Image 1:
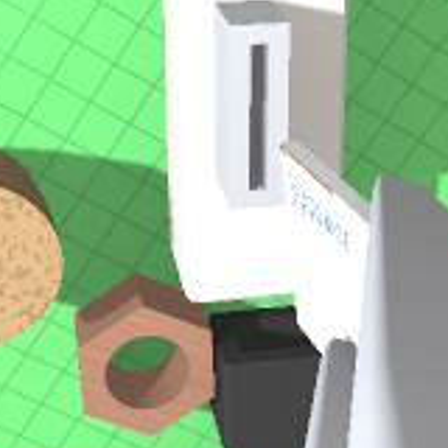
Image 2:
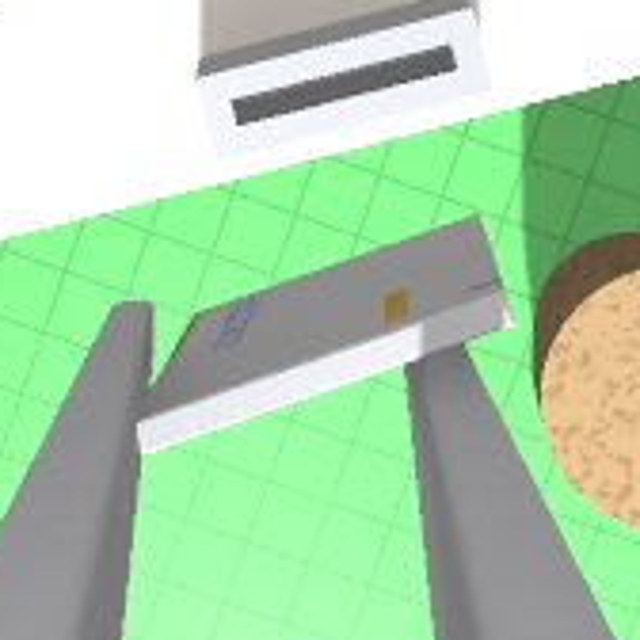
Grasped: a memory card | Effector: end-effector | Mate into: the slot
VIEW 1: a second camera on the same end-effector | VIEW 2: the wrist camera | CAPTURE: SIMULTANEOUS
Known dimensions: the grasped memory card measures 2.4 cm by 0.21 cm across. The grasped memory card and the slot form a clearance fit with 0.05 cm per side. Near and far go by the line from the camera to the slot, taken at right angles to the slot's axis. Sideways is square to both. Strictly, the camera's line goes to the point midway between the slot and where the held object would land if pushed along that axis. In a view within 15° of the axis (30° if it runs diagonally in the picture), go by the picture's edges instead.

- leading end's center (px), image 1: (296, 233)
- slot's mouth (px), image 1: (259, 118)
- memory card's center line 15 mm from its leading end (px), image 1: (346, 286)
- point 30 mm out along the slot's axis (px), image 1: (303, 196)
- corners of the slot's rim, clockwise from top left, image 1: (250, 44), (269, 43), (267, 188), (249, 190)
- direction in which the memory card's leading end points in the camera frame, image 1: [-0.31, -0.29, 0.91]
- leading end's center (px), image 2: (341, 275)
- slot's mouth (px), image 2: (344, 85)
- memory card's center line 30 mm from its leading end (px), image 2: (323, 366)
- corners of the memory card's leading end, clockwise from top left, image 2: (196, 311), (478, 212), (487, 237), (205, 337)
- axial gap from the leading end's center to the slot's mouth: 48.0 mm
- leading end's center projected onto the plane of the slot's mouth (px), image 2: (323, 140)
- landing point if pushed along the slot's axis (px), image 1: (226, 98)
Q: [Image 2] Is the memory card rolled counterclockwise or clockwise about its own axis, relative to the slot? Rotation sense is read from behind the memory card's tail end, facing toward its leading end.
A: counterclockwise
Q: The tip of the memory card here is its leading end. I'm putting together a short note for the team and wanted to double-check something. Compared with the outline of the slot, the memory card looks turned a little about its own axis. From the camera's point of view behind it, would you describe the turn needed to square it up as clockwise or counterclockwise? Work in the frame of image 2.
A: Clockwise
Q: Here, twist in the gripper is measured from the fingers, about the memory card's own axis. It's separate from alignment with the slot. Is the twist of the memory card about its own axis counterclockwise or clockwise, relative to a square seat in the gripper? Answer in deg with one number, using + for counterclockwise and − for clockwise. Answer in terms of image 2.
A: 20
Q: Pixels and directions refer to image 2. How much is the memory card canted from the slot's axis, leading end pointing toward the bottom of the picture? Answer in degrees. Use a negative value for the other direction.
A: 7
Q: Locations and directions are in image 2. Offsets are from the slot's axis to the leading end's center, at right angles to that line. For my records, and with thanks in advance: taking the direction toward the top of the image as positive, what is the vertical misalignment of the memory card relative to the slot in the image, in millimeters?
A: -6.1 mm
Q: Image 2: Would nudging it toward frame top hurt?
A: No
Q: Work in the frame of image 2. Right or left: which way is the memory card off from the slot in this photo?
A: It's off to the left.
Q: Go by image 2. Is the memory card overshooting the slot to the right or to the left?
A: left
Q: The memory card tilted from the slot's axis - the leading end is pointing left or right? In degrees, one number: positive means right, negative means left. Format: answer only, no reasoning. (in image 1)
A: -8
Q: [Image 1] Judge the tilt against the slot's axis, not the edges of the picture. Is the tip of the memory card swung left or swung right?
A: It's swung left.
